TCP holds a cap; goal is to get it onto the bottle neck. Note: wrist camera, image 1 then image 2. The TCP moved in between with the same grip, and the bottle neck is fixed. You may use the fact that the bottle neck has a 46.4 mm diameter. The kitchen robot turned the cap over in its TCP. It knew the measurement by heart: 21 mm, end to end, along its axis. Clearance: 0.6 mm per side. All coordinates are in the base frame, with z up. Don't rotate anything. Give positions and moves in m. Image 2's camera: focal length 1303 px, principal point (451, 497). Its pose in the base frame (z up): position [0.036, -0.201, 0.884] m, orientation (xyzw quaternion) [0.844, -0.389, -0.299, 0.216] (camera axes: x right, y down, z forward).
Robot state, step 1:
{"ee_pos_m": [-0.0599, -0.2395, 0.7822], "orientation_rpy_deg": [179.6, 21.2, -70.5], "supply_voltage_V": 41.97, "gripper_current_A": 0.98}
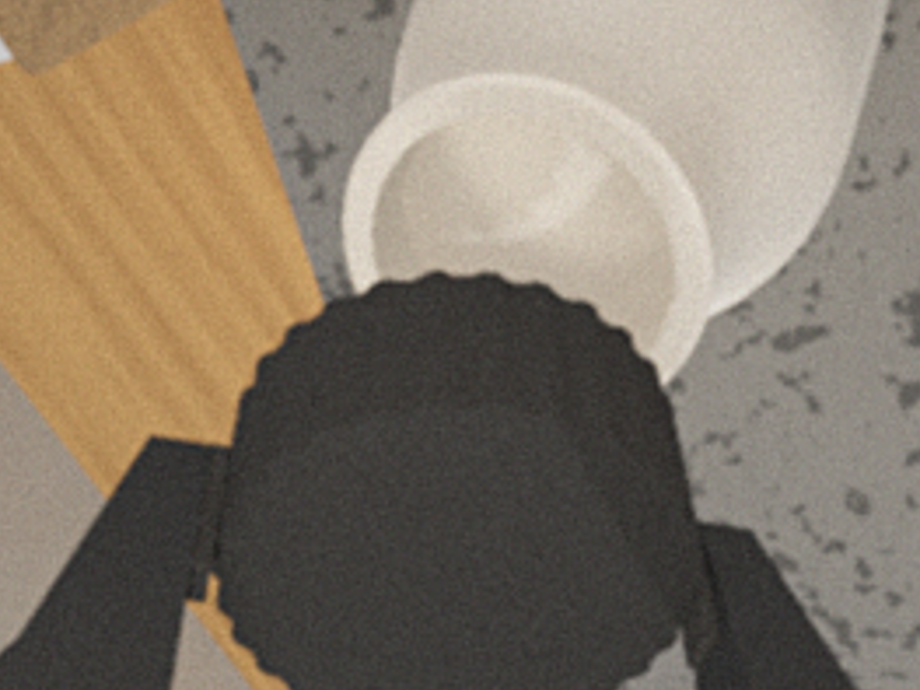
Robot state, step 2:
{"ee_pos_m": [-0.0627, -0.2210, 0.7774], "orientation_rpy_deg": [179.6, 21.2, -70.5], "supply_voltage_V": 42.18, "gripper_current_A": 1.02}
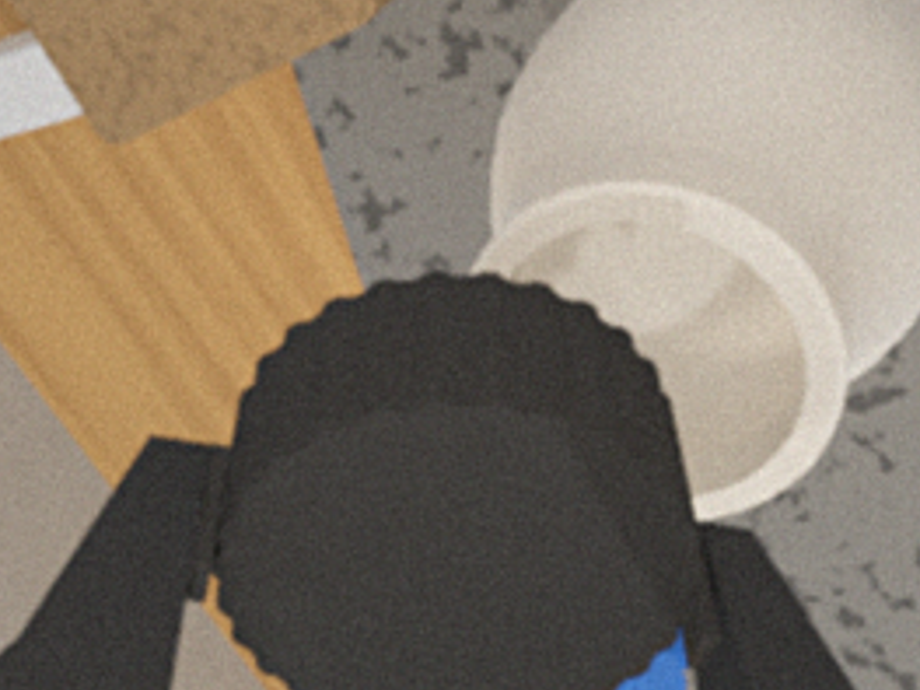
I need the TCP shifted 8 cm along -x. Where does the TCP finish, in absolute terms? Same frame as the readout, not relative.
[-0.1427, -0.2210, 0.7774]

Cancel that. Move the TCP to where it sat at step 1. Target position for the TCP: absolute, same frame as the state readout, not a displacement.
[-0.0599, -0.2395, 0.7822]

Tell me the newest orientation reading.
[179.6, 21.2, -70.5]

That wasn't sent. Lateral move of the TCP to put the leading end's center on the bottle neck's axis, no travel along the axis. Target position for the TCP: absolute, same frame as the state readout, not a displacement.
[-0.0466, -0.2324, 0.7774]
